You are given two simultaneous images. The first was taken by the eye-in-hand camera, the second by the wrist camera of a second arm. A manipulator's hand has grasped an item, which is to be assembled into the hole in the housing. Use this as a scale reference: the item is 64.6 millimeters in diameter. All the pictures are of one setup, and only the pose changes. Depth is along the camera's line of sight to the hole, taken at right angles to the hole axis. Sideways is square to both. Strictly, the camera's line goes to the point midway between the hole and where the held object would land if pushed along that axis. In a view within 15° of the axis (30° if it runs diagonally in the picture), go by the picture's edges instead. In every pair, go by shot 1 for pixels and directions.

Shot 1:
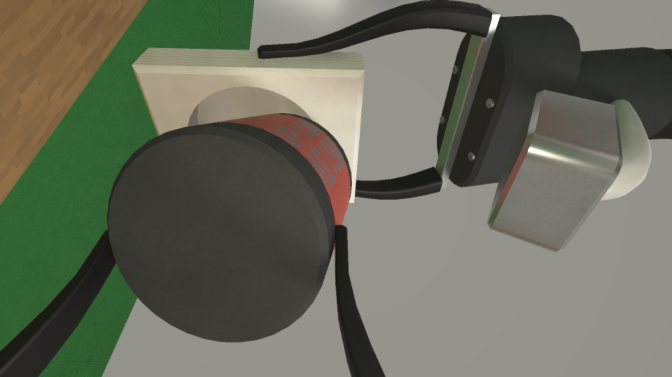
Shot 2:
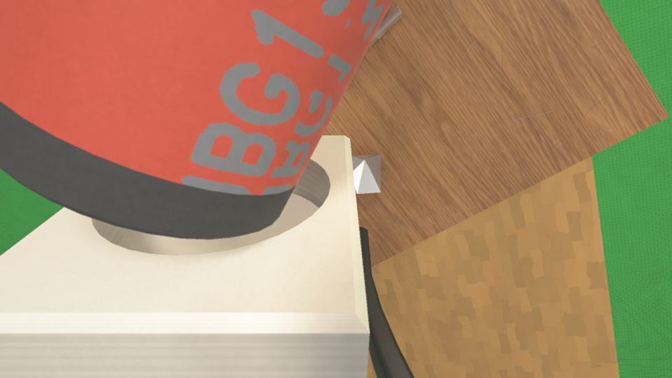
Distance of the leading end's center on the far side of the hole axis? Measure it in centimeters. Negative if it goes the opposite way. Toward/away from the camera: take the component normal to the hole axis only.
0.42
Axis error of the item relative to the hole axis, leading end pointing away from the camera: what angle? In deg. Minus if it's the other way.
26
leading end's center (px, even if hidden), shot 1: (285, 180)
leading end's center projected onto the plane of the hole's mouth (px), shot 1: (288, 161)
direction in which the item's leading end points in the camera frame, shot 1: [0.13, -0.25, 0.96]

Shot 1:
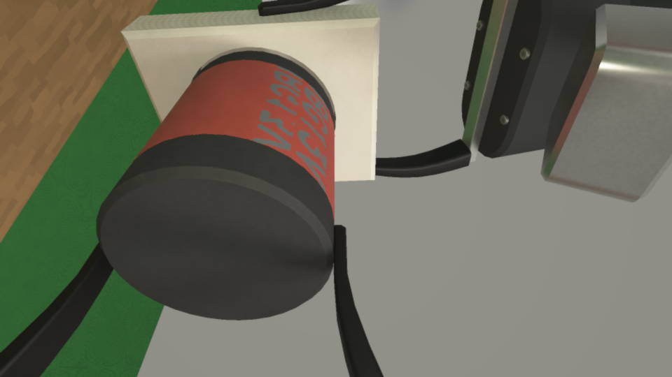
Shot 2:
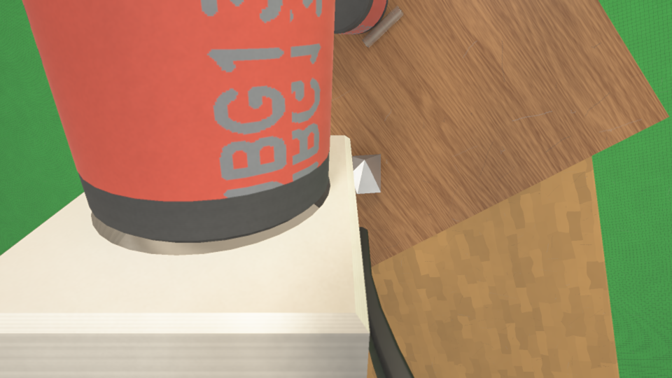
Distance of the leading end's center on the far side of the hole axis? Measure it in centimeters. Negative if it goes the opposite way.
0.01
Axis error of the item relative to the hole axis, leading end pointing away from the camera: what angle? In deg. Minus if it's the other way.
2
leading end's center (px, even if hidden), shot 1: (262, 122)
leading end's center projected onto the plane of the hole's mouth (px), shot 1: (262, 120)
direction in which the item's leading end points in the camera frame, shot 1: [0.00, -0.64, 0.77]

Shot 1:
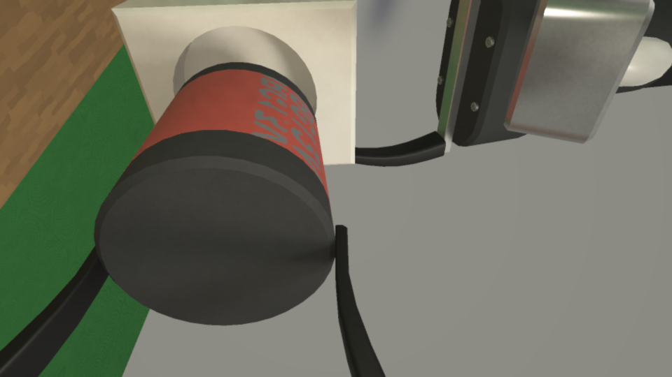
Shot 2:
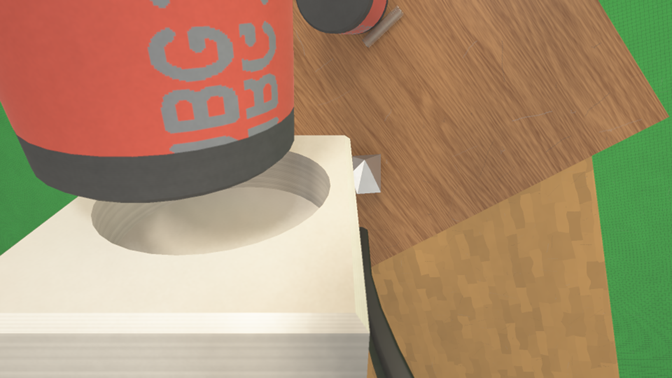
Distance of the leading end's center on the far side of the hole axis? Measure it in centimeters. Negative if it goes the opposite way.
0.84
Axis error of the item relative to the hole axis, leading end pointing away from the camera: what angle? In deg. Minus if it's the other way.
4
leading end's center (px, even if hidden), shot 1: (246, 132)
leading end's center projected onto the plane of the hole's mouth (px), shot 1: (250, 118)
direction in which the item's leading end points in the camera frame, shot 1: [-0.11, -0.58, 0.81]
